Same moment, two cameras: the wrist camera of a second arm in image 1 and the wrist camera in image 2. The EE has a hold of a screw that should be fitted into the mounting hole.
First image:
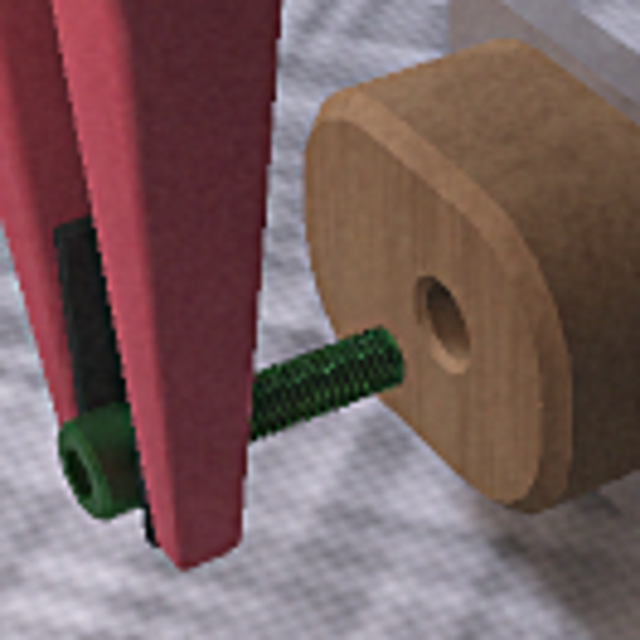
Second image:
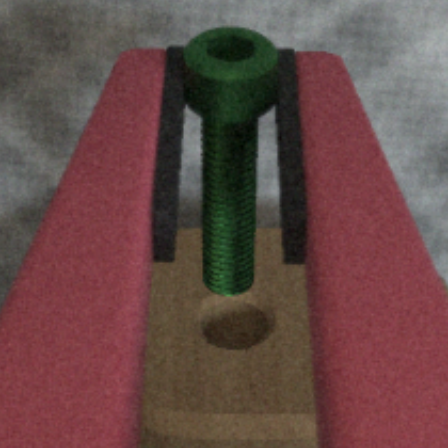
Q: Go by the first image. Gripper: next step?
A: Shift the screw 0.7 mm up in the image. Then guide it straight in.
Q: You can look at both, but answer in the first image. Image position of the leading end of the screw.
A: [389, 355]
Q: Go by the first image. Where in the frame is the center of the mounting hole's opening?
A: [441, 324]
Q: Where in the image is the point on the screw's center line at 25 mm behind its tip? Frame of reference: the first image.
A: [93, 468]
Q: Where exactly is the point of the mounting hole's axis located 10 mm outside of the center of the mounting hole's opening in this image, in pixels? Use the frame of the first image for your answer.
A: [330, 367]
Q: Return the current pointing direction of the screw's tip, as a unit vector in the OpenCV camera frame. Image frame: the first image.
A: [0.80, -0.38, 0.46]
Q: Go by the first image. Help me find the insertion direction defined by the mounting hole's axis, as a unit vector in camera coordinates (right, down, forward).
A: [0.80, -0.38, 0.46]
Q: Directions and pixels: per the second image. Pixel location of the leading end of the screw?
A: [228, 279]
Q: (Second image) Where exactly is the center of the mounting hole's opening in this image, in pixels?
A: [234, 319]
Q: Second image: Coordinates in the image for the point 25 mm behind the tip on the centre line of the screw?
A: [230, 60]
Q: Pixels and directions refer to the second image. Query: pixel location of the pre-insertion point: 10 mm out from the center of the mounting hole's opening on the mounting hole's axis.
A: [234, 245]
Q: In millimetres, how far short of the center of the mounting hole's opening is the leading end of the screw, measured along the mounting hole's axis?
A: 5.1 mm
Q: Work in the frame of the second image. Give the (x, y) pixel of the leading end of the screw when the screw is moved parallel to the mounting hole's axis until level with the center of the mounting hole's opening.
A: [228, 315]
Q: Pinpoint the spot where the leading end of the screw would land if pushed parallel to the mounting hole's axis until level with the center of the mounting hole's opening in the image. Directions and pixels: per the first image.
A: [445, 333]
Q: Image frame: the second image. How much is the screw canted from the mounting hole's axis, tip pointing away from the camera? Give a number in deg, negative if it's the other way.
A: 0
